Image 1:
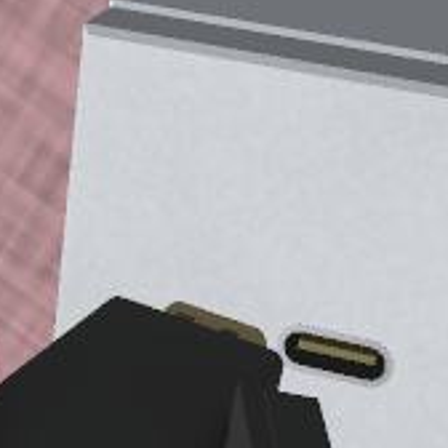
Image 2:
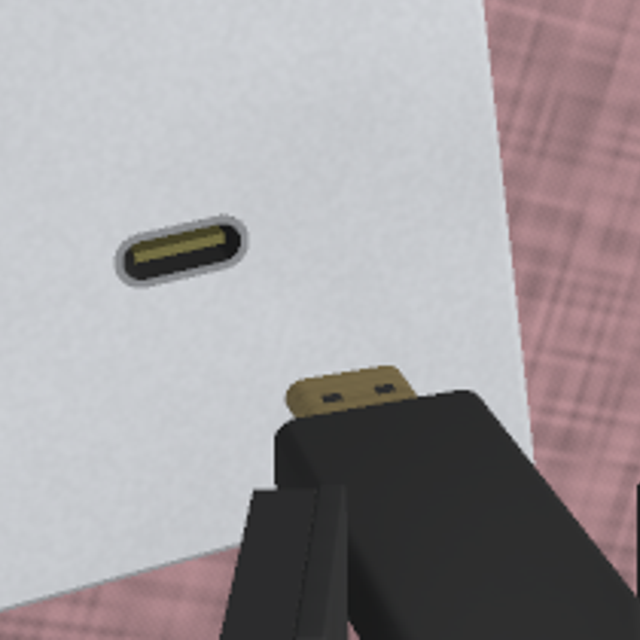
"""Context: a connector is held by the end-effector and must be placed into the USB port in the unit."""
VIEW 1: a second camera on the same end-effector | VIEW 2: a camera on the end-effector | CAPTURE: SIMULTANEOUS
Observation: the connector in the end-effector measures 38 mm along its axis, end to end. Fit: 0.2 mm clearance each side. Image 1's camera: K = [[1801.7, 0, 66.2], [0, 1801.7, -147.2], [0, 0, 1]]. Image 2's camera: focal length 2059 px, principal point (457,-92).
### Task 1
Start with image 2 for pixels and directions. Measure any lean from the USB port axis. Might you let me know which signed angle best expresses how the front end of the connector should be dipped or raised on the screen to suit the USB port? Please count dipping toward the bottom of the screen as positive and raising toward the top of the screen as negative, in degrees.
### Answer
+5°
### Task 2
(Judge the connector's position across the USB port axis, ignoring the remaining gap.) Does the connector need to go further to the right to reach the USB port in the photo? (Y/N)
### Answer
N
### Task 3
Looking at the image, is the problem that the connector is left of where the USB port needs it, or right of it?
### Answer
It's right of it.
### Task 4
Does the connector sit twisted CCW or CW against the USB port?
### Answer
It sits twisted 6° CW.
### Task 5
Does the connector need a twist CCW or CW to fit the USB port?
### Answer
It needs a 6° twist CCW.
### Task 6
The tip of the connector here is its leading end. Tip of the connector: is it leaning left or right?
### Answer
Left.
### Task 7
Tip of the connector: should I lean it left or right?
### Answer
Right.
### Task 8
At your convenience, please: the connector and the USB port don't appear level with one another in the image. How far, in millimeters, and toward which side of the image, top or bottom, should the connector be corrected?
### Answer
Toward the top, 5.4 mm
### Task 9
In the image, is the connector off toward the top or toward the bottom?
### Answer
Bottom
